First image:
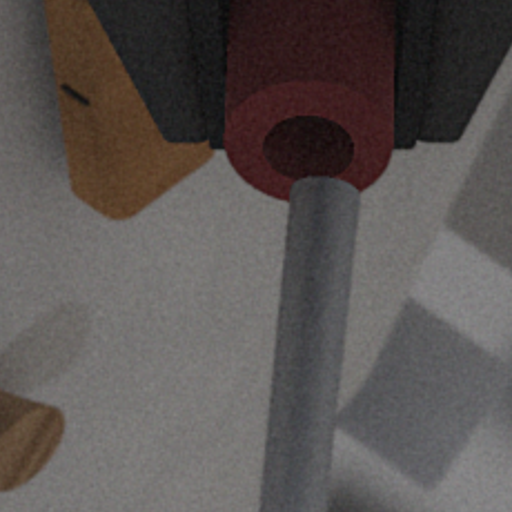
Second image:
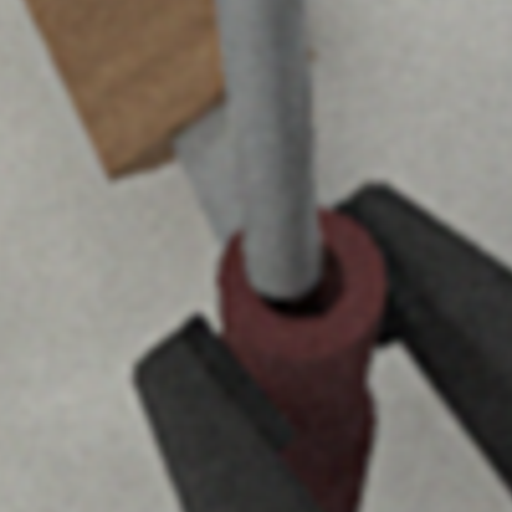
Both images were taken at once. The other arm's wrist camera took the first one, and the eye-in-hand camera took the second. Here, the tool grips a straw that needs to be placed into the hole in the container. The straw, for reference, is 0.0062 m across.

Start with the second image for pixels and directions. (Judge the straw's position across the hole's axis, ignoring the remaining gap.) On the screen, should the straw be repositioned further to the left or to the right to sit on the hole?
It should be repositioned further to the right.
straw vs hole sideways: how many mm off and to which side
1 mm, left
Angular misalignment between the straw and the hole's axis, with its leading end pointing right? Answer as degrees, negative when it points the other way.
4
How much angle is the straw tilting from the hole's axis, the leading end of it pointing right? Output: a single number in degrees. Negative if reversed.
4
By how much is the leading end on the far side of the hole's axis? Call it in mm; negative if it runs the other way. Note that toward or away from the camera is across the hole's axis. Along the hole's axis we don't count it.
-1
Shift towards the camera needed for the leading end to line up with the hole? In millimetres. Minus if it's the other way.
-1
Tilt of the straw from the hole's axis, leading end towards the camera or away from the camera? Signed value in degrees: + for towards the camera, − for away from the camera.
11
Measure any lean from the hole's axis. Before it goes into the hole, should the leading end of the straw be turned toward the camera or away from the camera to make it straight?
away
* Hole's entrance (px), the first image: (308, 150)
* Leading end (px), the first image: (325, 194)
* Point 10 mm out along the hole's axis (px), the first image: (305, 260)
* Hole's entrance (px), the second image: (300, 278)
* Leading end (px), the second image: (283, 266)
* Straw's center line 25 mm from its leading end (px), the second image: (266, 54)
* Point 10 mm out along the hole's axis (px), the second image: (303, 225)
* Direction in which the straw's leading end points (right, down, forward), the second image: [0.09, 0.65, 0.76]
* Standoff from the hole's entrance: 4 mm
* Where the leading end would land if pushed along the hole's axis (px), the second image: (283, 285)
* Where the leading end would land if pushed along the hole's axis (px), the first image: (326, 155)
